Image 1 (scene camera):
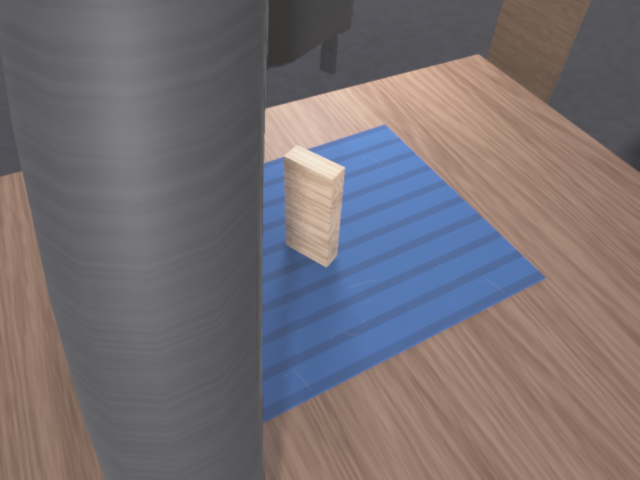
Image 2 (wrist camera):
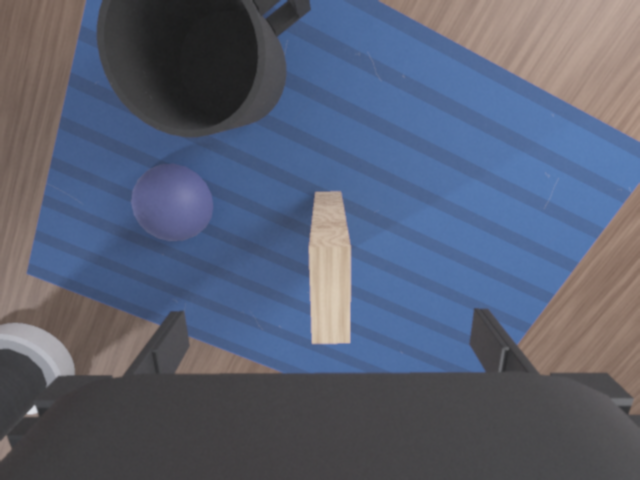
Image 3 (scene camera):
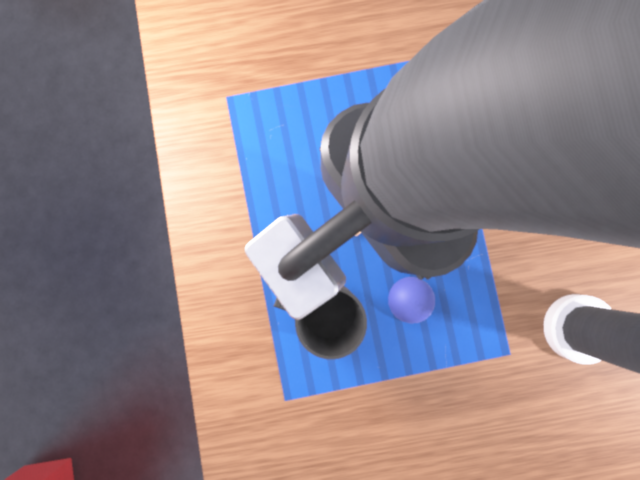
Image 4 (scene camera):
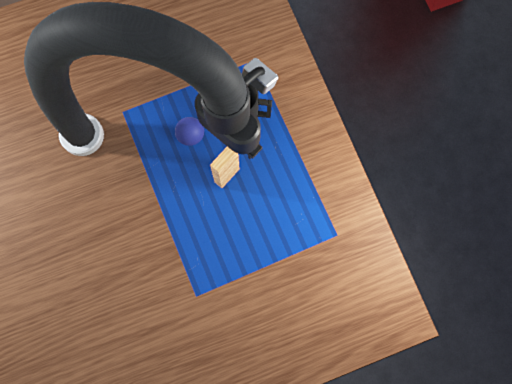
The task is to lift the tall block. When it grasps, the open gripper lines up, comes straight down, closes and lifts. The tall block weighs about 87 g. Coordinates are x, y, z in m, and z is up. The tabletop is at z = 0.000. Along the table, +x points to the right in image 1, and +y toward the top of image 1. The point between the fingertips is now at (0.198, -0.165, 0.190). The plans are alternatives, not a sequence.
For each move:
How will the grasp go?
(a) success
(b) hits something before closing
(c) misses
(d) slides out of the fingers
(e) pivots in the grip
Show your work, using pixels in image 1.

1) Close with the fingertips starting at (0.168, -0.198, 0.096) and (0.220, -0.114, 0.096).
Open fingertips: (262, 199) and (317, 146)
Their height above the table: 0.096 m
Way in: clear.
The fingers overlap it by 0.031 m from their tips.
Width at the pads: 0.020 m
Once gripped, the pads press on it head-on.
Weight: about 87 g
Center of mass: (312, 209), 0.027 m horizontally from the middle of where it's gripped
The pads can hold that.
Answer: a

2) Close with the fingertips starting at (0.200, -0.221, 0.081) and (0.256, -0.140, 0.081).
Open fingertips: (295, 229) and (350, 174)
Their height above the table: 0.081 m
Way in: clear.
The fingers overlap it by 0.046 m from their tips.
Width at the pads: 0.020 m
Once gripped, the pads press on it head-on.
Weight: about 87 g
Center of mass: (312, 209), 0.012 m horizontally from the middle of where it's gripped
The pads can hold that.
Answer: a

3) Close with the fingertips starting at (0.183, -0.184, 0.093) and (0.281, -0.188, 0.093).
Open fingertips: (278, 192) and (378, 197)
Their height above the table: 0.093 m
Way in: clear.
The fingers overlap it by 0.034 m from their tips.
They meet a corner or a slope.
That's too steep for friction to hold.
Answer: d
